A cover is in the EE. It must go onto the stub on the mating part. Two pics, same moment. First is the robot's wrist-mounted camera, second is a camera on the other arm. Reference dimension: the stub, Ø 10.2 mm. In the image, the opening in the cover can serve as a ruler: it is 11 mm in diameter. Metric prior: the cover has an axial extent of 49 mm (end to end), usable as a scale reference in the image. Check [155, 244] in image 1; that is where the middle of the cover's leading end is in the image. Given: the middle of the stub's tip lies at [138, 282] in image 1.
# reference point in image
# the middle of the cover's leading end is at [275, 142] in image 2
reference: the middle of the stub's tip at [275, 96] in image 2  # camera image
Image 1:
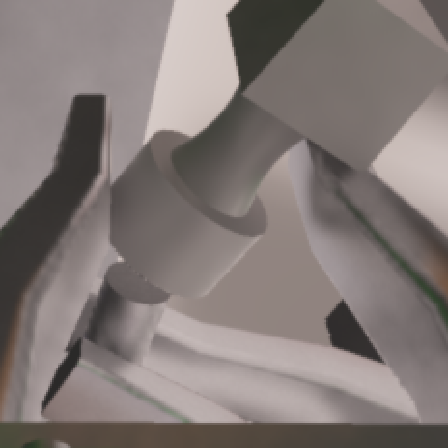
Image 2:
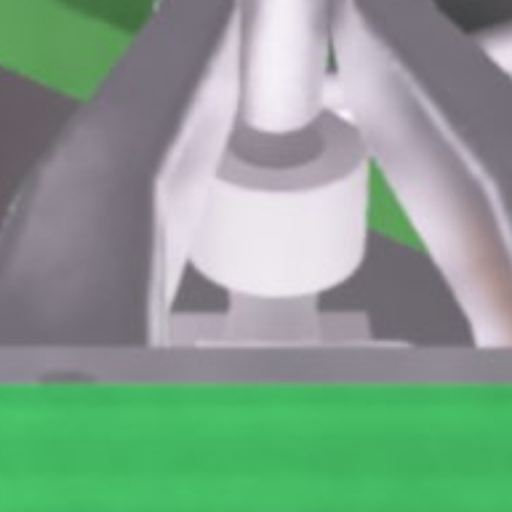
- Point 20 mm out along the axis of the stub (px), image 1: [181, 171]
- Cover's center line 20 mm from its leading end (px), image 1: [239, 146]
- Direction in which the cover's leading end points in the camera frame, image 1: [-0.58, 0.71, 0.40]
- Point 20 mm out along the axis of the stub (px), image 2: [267, 212]
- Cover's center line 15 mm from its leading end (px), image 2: [274, 253]
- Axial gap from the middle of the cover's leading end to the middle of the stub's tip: 7 mm
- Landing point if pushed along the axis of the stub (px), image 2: [279, 97]
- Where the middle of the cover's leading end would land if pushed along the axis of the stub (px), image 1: [139, 283]

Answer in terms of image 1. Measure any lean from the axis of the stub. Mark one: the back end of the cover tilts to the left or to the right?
right

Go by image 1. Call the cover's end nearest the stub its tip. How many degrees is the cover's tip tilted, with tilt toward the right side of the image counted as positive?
-18°

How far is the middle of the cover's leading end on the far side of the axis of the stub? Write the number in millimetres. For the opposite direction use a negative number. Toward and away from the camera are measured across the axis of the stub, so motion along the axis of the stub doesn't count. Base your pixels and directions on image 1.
0

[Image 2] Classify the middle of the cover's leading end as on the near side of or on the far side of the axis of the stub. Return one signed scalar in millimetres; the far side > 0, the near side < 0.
0
